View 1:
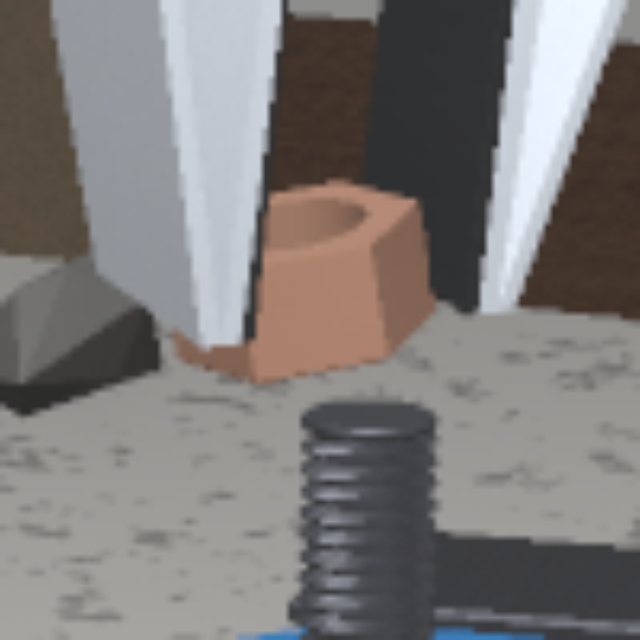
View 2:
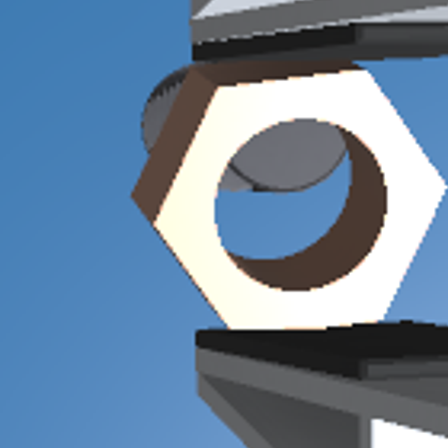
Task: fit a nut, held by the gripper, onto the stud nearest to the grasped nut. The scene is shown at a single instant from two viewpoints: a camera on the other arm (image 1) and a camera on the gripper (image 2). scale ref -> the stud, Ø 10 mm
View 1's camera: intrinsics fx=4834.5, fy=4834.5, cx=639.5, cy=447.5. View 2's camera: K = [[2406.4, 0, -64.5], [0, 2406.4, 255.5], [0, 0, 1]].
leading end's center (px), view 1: (307, 339)
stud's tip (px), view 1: (370, 413)
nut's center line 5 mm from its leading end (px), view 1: (297, 272)
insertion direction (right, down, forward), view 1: [-0.03, 0.97, 0.25]
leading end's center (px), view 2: (268, 177)
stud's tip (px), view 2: (284, 121)
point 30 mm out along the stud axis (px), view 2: (418, 114)
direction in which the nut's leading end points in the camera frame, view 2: [-0.10, -0.23, 0.97]
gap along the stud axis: 5 mm
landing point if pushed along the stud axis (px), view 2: (249, 177)
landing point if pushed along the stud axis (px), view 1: (306, 412)

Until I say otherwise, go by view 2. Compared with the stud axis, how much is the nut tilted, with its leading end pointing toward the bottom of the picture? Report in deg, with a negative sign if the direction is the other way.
-11

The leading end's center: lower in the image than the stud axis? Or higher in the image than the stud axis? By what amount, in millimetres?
4 mm lower

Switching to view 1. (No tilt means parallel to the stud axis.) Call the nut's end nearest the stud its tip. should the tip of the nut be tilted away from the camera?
no

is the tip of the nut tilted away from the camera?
yes
